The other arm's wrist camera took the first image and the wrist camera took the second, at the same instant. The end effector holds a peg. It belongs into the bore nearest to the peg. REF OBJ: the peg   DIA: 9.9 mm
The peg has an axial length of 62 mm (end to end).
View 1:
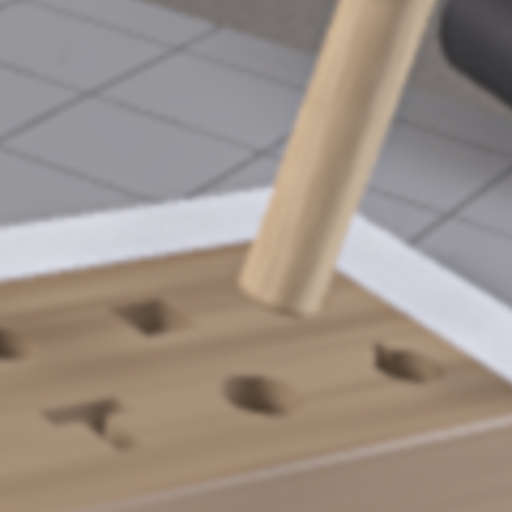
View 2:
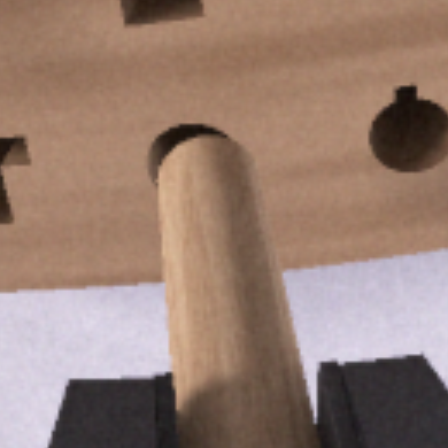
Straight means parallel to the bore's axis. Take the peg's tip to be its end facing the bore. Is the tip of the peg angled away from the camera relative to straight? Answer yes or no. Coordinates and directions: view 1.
no
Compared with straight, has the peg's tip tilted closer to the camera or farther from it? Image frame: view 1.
Closer to the camera.
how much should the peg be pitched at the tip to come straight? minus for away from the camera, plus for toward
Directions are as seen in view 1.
-6°
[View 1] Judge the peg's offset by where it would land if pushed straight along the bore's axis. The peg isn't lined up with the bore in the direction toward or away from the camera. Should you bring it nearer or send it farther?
Nearer
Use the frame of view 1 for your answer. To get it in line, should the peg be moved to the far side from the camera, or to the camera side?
To the camera side, 5.0 mm.
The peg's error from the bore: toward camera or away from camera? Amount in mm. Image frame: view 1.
Away from camera, 5.0 mm.
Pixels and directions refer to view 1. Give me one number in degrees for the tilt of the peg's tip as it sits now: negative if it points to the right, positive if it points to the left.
+9°
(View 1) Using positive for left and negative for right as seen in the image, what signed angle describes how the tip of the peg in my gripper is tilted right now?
9°
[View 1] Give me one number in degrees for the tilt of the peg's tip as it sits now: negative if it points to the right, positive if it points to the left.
+9°
